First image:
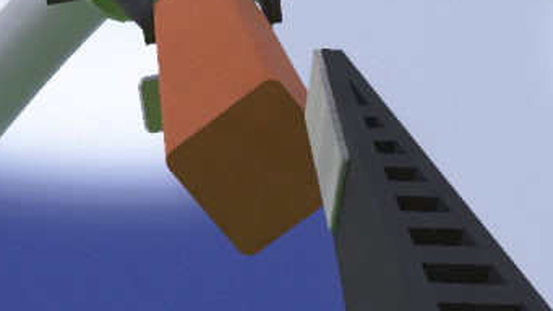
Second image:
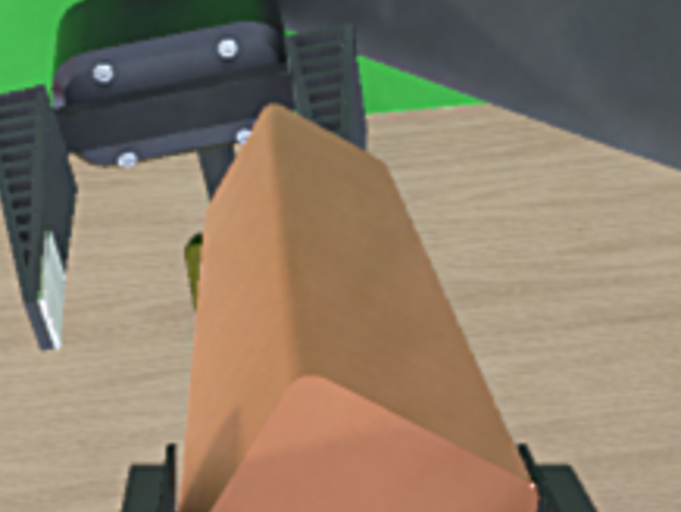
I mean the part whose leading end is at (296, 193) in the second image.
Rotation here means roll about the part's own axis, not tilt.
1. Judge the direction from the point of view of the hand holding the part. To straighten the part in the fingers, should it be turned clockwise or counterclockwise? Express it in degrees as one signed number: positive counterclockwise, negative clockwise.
+29.0
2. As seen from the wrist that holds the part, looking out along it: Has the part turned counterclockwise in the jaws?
No
